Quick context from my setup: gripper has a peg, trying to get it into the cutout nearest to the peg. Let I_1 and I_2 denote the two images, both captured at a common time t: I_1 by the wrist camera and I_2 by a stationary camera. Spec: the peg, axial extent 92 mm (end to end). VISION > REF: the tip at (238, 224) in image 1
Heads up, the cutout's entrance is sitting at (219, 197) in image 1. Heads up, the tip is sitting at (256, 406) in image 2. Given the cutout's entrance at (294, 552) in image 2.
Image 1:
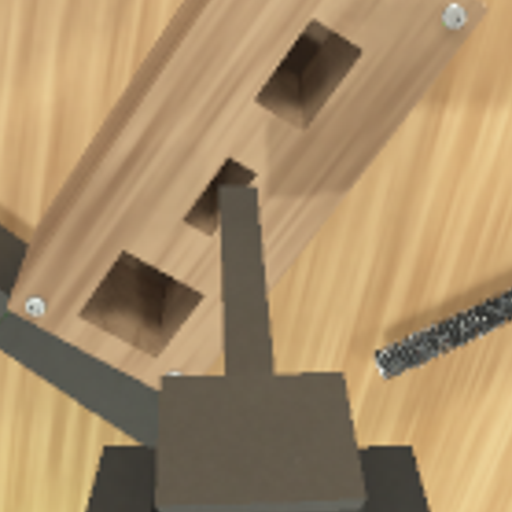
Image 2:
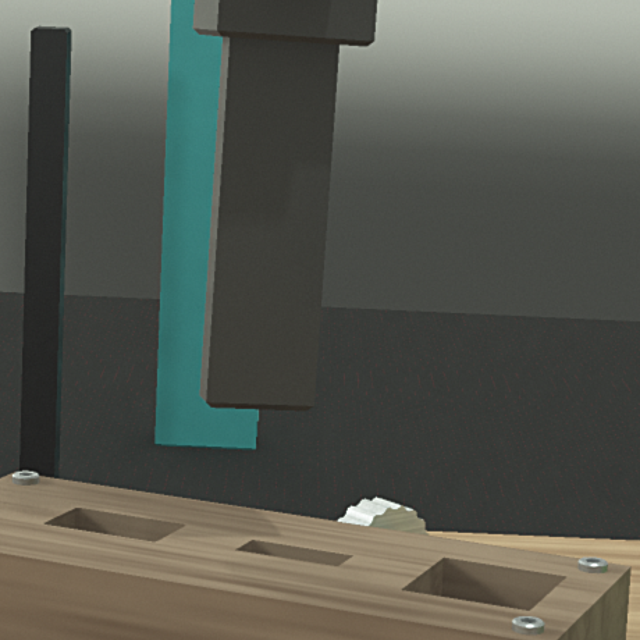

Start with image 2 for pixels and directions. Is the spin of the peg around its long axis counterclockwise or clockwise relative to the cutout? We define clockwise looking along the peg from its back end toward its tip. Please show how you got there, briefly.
Across its tip, its midline runs from (208, 405) to (303, 408)
Matched to the cutout, that would run from (212, 401) to (300, 412)
So it's rolled about 33° counterclockwise
Answer: Counterclockwise
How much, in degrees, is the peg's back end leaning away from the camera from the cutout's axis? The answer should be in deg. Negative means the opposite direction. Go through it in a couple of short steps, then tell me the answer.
If it were straight, the peg would be seen about 78° from end-on
It's seen about 81° from end-on
Its back end leans 81 - 78 = 3° away from the camera, so its tip points towards the camera
Answer: 3
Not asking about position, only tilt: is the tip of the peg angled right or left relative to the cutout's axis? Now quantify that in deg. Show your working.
Tip at (256, 406)
50 mm back along its center line: (275, 119)
If it were straight, that would be at (268, 120)
The difference has a component of 6.6 px right
At about 5.86 px/mm, that's 6.6 / 5.86 = 1.1 mm
Its back end leans asin(1.1 / 50) = 1° that way, so its tip points left
Answer: 1 degree left
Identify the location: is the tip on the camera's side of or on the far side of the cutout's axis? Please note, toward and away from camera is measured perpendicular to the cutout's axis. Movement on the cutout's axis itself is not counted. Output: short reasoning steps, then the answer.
Image 2: tip at (256, 406), cutout at (294, 552)
Image 1: tip at (238, 224), cutout at (219, 197)
Let g be the gap along the axis, d the offset away from image 2's camera, and s the offset to the right in image 2
s ≈ -7.8 mm
In image 2 it looks 24.9 mm out along the axis: 0.96 g + 0.28 d = 24.9
In image 1 it looks 4.1 mm across the axis (right is positive): 0.99 d - 0.12 s = 4.1
Solving: g = 25.0 mm, d = 3.2 mm
Answer: Far side
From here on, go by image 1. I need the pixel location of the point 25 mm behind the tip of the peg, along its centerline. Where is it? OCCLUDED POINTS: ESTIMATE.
(242, 295)
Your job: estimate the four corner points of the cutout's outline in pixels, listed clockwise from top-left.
(228, 156), (257, 173), (210, 237), (182, 220)
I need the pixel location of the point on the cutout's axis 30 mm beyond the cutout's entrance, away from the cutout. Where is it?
(214, 267)
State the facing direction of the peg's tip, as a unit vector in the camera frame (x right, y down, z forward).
[-0.05, -0.42, 0.90]
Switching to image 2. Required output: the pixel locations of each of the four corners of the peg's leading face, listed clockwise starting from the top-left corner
(206, 402), (300, 406), (306, 411), (211, 407)
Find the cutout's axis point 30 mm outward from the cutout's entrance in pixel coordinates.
(302, 384)
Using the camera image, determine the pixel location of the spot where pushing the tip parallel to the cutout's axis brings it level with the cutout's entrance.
(250, 545)
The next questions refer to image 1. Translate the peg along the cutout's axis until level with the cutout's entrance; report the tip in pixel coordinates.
(239, 169)
